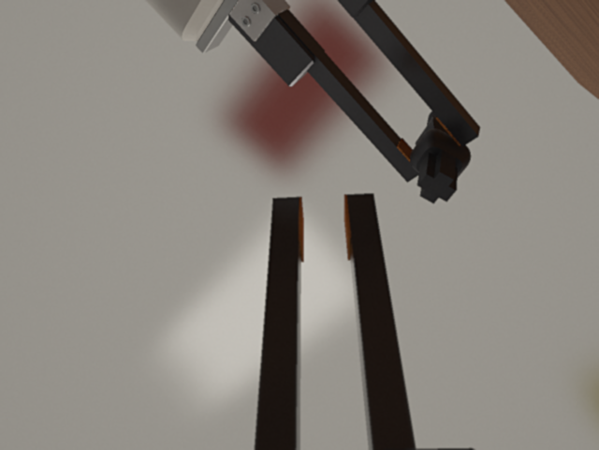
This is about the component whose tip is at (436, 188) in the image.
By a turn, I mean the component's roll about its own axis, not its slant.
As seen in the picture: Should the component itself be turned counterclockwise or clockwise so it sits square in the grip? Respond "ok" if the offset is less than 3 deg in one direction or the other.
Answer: Clockwise
